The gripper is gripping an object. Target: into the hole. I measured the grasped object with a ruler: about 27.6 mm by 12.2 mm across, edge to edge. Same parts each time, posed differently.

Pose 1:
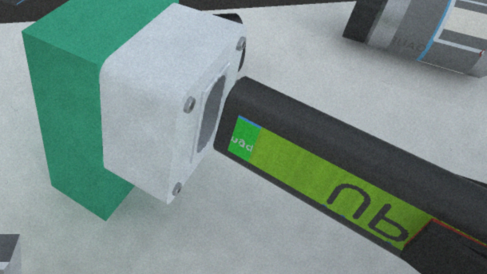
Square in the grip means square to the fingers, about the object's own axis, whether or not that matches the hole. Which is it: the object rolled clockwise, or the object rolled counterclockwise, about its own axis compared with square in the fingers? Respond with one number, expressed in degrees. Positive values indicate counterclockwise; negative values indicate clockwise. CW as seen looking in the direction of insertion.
0

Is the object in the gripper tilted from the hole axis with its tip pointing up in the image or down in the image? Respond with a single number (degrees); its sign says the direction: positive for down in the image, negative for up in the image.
-5

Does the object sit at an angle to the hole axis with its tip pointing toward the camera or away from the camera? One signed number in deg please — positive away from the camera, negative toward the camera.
2
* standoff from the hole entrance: 5 mm

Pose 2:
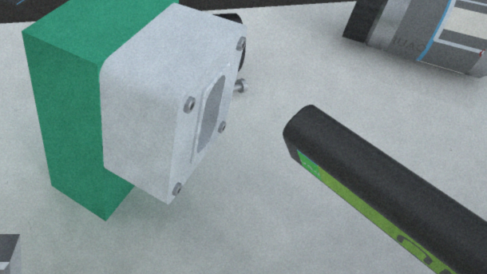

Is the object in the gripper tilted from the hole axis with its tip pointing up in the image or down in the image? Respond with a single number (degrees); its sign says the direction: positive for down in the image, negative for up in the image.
-15

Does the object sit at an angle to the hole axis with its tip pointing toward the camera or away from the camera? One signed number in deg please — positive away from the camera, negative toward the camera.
16
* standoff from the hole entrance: 25 mm

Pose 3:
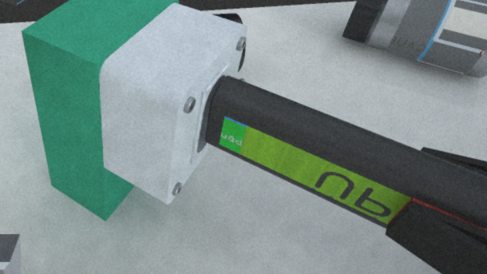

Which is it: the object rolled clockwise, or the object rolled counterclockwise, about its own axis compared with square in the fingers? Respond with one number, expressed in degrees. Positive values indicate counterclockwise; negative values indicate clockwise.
6

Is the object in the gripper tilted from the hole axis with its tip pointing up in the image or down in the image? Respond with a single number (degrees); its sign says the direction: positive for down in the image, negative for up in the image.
0

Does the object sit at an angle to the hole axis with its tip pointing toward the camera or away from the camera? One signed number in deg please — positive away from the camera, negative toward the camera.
-2
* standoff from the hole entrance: 1 mm

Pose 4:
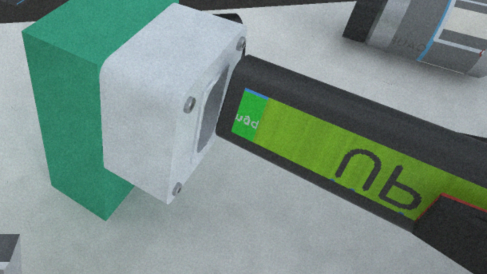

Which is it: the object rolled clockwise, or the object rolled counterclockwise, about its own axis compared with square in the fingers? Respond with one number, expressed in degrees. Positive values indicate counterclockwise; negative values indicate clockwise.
-16

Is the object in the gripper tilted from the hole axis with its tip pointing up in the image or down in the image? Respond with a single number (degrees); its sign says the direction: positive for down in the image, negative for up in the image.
-2

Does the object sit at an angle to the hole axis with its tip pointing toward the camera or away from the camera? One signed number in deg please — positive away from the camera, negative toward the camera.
3
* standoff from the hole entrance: 4 mm

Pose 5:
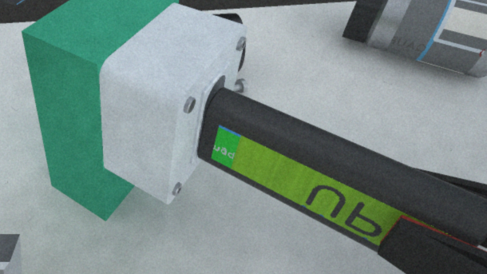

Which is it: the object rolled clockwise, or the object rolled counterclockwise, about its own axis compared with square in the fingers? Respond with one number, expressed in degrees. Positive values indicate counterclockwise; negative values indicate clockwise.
0

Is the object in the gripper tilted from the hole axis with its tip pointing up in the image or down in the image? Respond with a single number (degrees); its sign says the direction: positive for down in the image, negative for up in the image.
-1

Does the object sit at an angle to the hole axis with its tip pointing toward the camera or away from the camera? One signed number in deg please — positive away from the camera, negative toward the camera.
0
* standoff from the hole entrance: 0 mm

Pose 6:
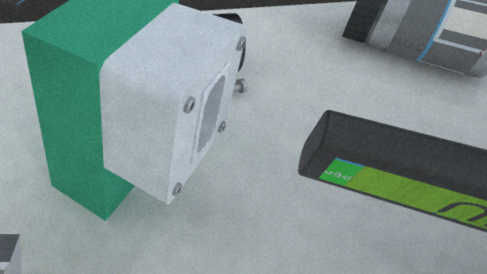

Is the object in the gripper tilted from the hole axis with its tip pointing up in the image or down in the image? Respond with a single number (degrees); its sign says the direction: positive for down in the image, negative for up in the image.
8

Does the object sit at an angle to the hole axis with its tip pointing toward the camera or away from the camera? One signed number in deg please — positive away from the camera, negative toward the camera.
-10
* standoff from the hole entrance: 29 mm

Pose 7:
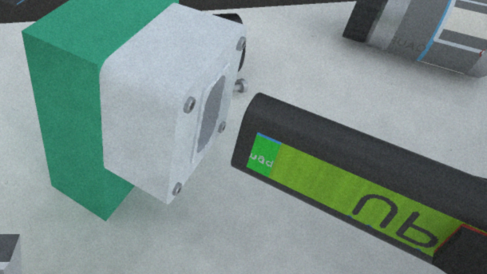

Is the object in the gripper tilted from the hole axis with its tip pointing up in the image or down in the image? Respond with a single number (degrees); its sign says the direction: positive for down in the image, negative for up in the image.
0

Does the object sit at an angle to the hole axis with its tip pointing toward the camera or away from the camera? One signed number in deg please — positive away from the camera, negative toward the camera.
0
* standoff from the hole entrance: 11 mm

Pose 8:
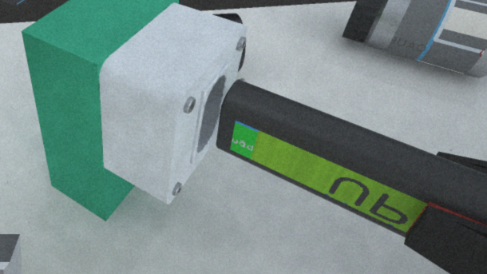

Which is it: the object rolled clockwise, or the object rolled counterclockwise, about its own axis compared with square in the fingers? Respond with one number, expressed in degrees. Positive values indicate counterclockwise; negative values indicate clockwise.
9

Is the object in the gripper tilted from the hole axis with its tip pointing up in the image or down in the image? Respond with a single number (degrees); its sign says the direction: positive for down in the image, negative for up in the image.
0

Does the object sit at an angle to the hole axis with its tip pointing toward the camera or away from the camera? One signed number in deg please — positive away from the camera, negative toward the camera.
0
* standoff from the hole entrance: 4 mm
